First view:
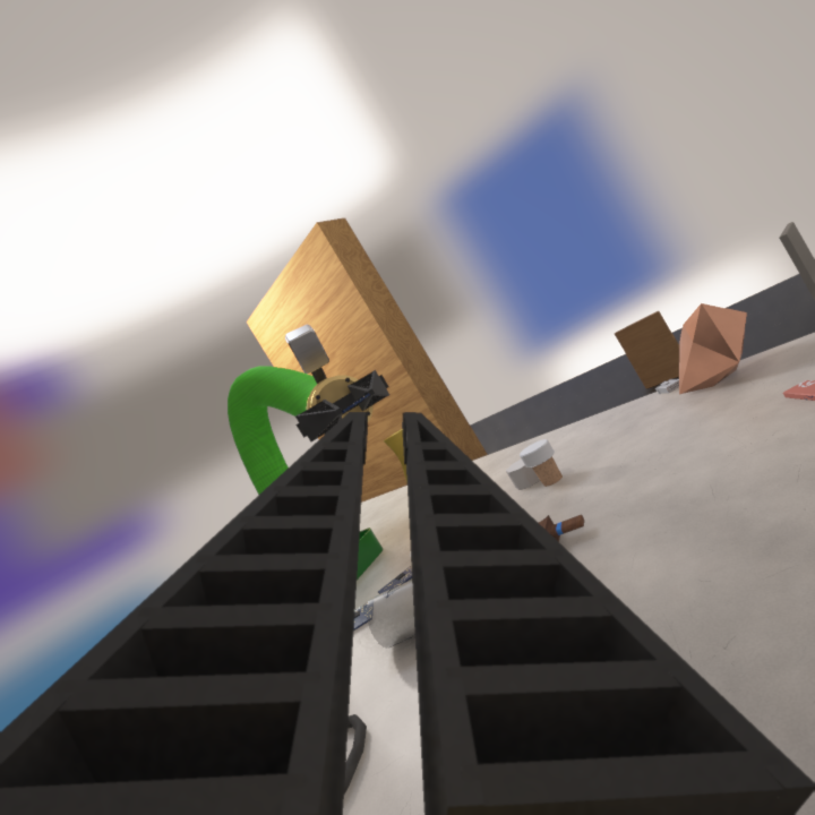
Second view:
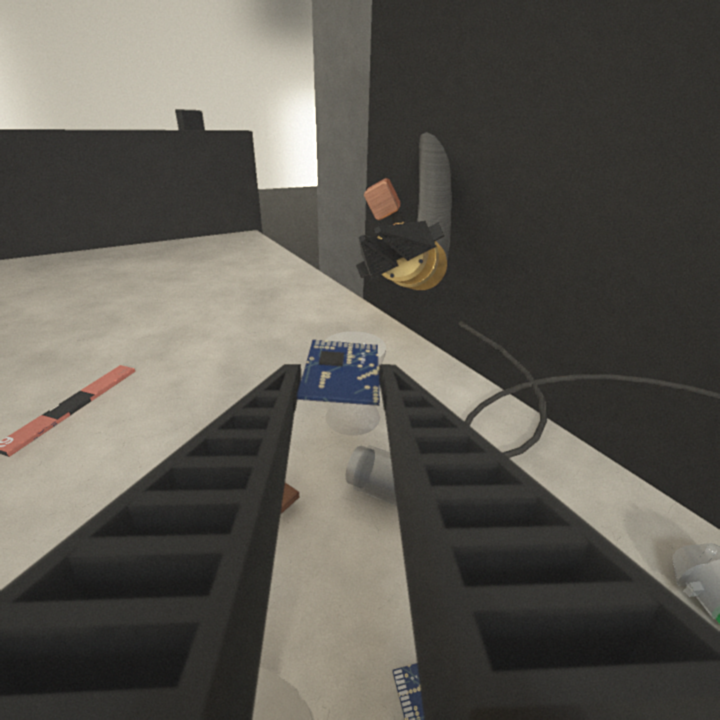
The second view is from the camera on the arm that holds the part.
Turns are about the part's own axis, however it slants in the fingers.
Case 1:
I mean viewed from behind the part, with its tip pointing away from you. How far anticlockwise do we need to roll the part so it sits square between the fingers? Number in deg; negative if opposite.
3
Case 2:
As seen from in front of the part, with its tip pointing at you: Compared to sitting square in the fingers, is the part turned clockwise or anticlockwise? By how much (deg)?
3° anticlockwise
